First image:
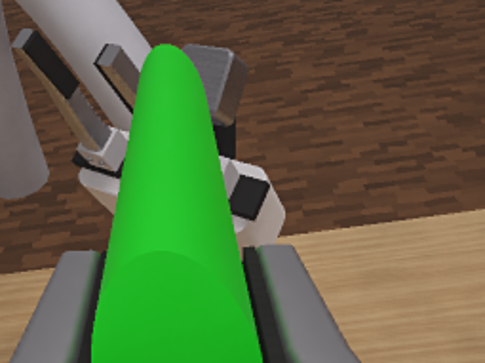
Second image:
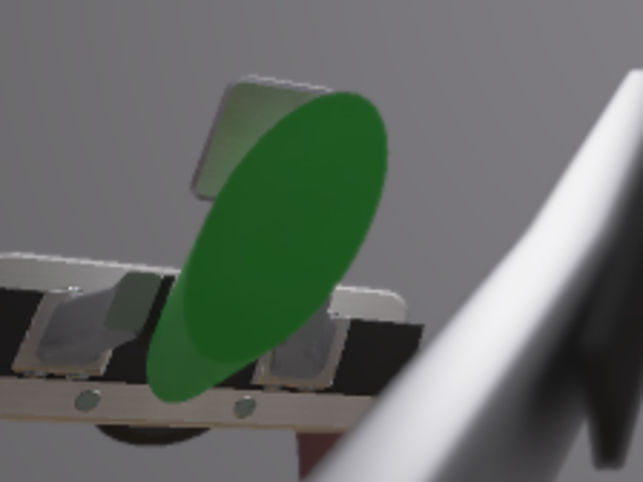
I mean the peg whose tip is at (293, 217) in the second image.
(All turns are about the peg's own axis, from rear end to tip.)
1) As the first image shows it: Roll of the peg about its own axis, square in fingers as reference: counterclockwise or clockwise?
Counterclockwise
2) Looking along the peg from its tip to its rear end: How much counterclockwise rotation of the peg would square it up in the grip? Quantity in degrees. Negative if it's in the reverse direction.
9.1
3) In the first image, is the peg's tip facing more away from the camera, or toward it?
Away
